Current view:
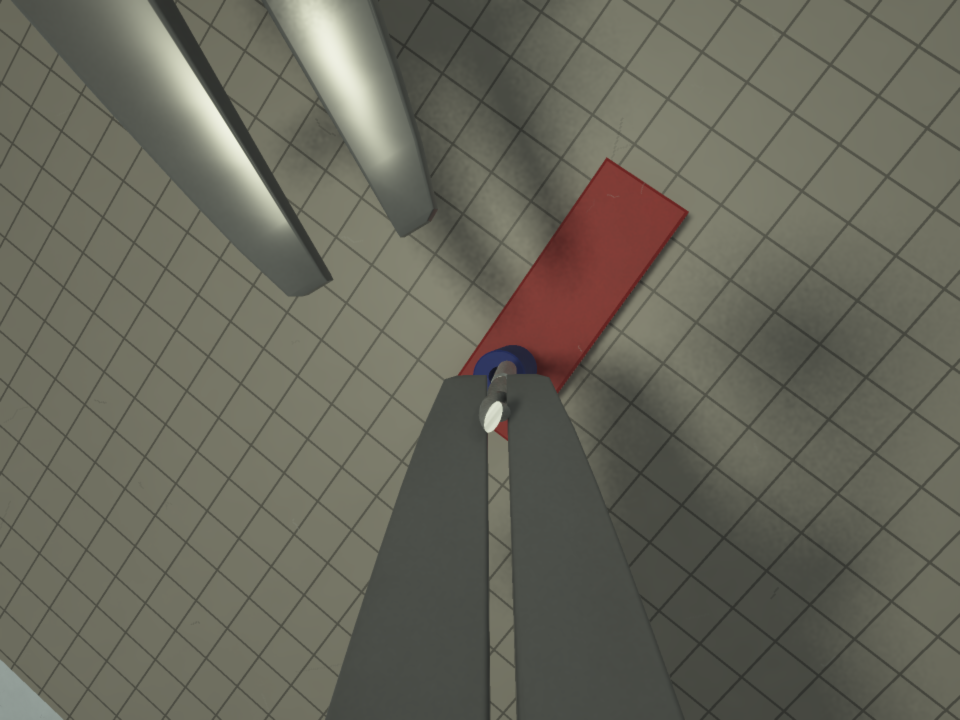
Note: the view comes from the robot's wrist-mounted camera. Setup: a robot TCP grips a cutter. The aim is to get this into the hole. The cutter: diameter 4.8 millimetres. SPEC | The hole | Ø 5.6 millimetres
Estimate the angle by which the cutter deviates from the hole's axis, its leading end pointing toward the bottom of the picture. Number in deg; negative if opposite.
1
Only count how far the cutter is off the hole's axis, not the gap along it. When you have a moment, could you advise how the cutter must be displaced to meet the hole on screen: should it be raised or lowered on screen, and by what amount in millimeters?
Lowered, 3 mm
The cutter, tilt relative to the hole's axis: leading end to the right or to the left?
left
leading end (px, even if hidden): [507, 370]
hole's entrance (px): [498, 376]
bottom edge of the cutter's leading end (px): [507, 377]
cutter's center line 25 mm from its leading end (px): [503, 380]
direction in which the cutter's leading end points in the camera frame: [0.07, -0.08, 0.99]
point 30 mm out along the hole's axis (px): [471, 392]
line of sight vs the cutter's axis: 5°
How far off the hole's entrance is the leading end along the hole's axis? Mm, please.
Unclear when looking along the axis: roughly 3 to 22 mm. A look from the side would settle it.
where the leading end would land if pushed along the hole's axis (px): [514, 366]
